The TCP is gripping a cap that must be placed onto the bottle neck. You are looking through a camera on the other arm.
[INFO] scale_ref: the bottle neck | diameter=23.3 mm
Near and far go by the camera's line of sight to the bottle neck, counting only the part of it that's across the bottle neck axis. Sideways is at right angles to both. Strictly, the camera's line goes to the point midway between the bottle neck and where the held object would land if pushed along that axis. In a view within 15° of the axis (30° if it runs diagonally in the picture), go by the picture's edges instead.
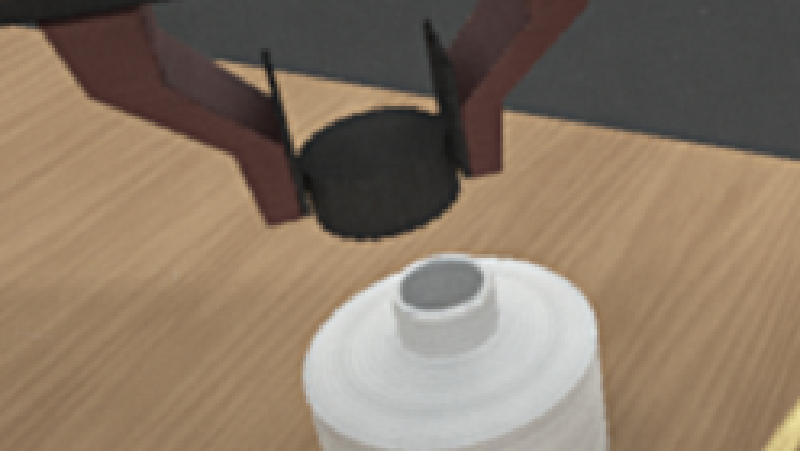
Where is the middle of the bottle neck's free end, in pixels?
[441, 283]

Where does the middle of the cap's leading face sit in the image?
[389, 199]

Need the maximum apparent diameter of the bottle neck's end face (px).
102 px

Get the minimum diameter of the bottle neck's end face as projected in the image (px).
59 px

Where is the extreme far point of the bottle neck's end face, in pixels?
[435, 256]

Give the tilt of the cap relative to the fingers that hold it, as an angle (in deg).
5 degrees

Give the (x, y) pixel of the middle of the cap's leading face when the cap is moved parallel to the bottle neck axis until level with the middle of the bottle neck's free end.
[414, 311]

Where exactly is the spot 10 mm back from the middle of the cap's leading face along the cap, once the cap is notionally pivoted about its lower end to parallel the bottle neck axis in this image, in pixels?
[381, 159]

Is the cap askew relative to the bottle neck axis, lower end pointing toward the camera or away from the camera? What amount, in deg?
toward, 2 degrees

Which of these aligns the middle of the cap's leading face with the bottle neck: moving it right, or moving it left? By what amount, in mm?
right, 7.0 mm

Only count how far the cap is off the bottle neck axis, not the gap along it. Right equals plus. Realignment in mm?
7.0 mm

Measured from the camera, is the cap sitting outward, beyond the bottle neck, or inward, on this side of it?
Inward

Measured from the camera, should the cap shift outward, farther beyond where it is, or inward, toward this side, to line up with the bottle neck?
Outward
